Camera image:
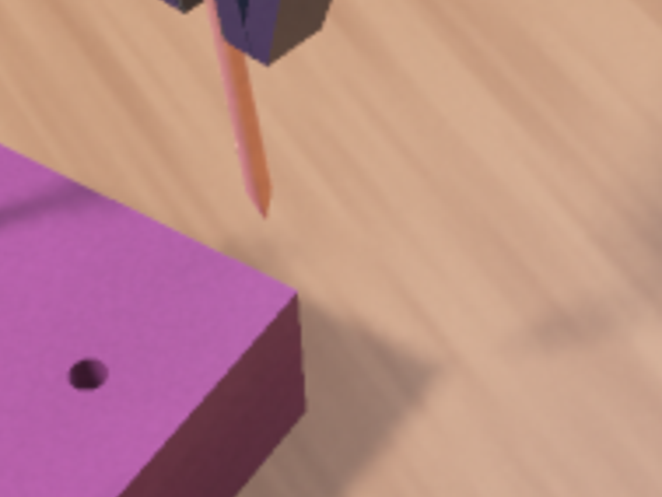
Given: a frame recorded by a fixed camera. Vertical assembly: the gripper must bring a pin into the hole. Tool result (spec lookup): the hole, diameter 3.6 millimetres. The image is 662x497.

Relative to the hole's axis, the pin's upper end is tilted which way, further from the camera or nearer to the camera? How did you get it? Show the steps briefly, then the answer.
If it were straight, the pin would be seen about 43° from end-on
It's seen about 46° from end-on
Its upper end leans 46 - 43 = 3° further from the camera, so its leading end points nearer to the camera
=> further
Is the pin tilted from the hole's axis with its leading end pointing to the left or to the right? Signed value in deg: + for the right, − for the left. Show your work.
Leading end at (265, 217)
10 mm back along its center line: (247, 134)
If it were straight, that would be at (258, 136)
The difference has a component of 10.3 px to the left
At about 11.71 px/mm, that's 10.3 / 11.71 = 0.9 mm
Its upper end leans asin(0.9 / 10) = 5° that way, so its leading end points to the right
=> 5
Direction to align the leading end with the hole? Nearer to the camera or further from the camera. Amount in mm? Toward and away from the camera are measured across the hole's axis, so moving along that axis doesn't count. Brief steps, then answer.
Leading end at (265, 217), hole at (88, 374)
Gap along the axis ≈ 10.7 mm
Pushed straight in, it lands at (271, 299)
Its miss has a component of 48.3 px further from the camera
Scale that way ≈ 8.66 px/mm
Offset = 48.3 / 8.66 = 5.6 mm
=> nearer, 5.6 mm
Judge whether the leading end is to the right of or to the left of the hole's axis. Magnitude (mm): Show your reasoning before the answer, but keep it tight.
Leading end at (265, 217), hole at (88, 374)
Gap along the axis ≈ 10.7 mm
Pushed straight in, it lands at (271, 299)
Its miss has a component of 191.3 px to the right
Scale that way ≈ 11.25 px/mm
Offset = 191.3 / 11.25 = 17.0 mm
=> right, 17.0 mm
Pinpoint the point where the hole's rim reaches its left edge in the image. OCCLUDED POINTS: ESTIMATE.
(67, 377)
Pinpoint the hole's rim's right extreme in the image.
(108, 371)
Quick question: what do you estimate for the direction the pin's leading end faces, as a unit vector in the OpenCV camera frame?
[0.12, 0.81, 0.57]
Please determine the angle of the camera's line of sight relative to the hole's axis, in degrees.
40°
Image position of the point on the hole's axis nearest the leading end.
(75, 292)
